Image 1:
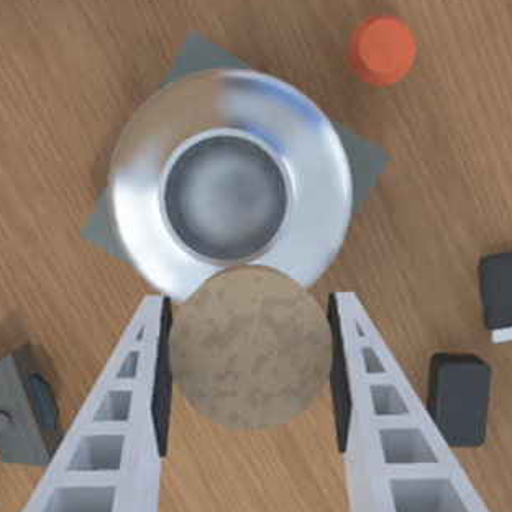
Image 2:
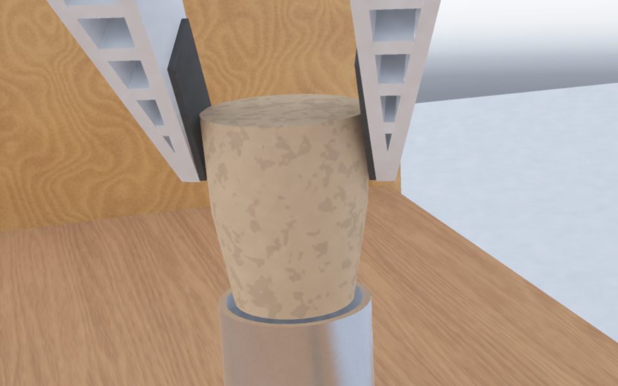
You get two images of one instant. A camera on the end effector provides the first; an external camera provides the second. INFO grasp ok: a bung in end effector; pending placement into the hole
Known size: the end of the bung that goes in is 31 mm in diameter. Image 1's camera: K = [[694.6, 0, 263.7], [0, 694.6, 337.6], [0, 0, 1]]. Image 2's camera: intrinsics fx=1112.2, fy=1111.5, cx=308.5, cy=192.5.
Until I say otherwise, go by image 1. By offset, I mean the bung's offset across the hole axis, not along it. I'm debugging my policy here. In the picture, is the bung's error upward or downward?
Downward

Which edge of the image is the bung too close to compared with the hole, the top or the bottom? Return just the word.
bottom

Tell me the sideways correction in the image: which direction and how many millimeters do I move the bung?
Left, 6.1 mm
